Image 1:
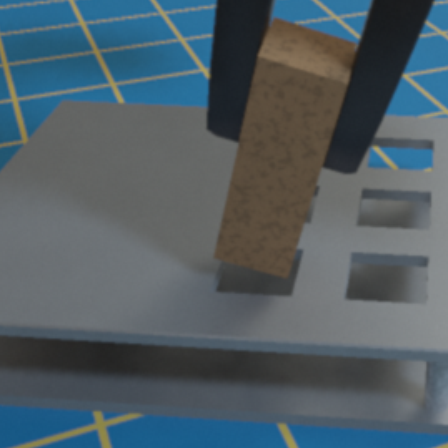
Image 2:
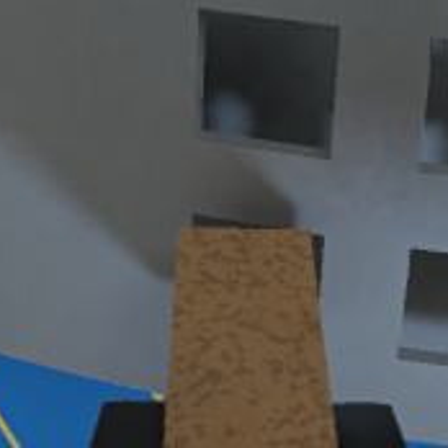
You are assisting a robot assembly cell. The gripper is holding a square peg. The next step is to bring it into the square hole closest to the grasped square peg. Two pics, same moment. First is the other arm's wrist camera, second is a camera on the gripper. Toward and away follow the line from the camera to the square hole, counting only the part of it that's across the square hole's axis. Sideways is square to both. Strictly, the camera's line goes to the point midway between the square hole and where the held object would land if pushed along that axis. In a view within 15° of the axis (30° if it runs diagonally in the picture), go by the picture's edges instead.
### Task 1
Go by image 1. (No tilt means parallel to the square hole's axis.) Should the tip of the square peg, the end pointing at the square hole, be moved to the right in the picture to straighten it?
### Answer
Yes
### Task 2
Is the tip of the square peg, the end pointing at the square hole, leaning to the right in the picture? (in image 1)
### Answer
No
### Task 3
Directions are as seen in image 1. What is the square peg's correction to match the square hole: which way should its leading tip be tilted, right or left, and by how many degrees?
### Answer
Right, 15 degrees
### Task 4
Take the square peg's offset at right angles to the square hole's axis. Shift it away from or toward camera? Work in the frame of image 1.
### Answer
Toward
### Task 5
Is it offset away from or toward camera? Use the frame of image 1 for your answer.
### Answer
Away
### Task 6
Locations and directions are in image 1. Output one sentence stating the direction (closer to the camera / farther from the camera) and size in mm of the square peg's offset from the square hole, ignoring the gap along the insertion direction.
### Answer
The square peg is 2.6 mm farther from the camera.
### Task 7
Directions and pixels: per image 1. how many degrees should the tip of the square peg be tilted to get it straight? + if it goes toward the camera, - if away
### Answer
+8°
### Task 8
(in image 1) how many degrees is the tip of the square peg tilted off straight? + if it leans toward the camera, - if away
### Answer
-8°
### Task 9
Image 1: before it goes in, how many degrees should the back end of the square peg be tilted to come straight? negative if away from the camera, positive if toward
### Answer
-8°
